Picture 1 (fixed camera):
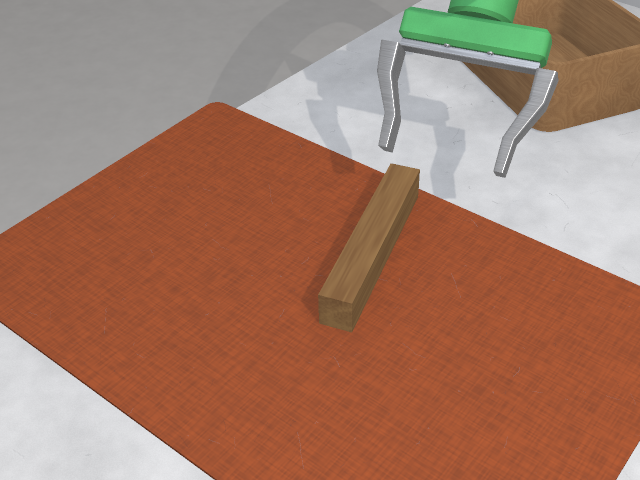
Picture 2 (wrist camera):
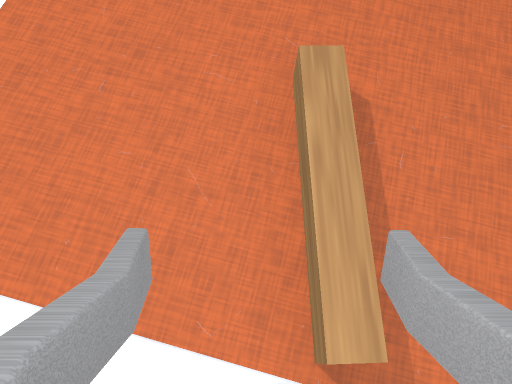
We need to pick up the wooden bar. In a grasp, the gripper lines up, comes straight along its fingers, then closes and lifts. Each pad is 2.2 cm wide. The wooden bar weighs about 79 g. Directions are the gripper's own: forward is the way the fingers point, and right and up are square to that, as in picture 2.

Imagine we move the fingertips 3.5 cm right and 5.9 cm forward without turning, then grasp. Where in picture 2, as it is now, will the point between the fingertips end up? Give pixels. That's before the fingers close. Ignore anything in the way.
(332, 192)

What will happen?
It's held firmly, and lifts cleanly.
